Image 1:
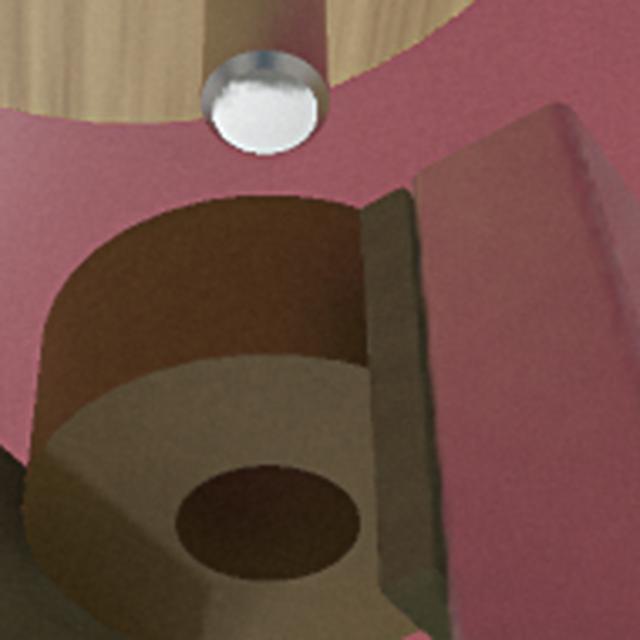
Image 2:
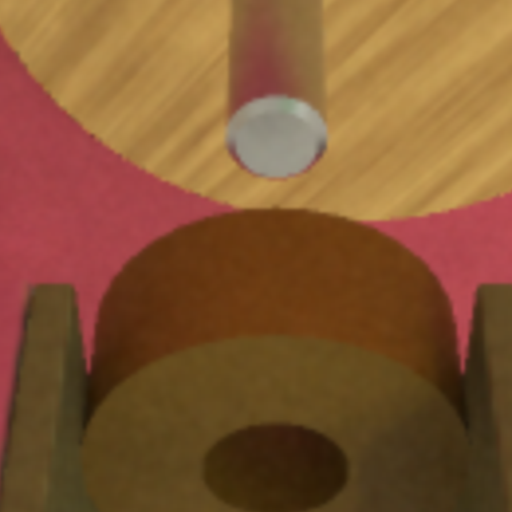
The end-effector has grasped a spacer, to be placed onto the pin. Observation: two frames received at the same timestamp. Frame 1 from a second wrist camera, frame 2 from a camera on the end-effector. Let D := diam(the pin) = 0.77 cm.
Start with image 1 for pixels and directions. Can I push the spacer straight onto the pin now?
Yes. It's lined up and straight, so push it straight on.
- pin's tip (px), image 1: [265, 112]
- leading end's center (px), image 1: [268, 364]
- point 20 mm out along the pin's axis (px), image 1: [264, 354]
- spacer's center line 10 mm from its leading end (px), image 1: [268, 514]
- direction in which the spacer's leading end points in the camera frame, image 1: [0.00, -0.76, 0.65]
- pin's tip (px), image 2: [276, 145]
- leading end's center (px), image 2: [275, 342]
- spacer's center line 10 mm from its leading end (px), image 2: [275, 462]
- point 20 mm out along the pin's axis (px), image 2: [276, 338]
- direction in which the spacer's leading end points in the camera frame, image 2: [0.00, -0.76, 0.65]
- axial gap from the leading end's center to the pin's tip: 20.6 mm
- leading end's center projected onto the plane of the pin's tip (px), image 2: [275, 143]
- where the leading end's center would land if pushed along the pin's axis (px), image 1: [268, 113]
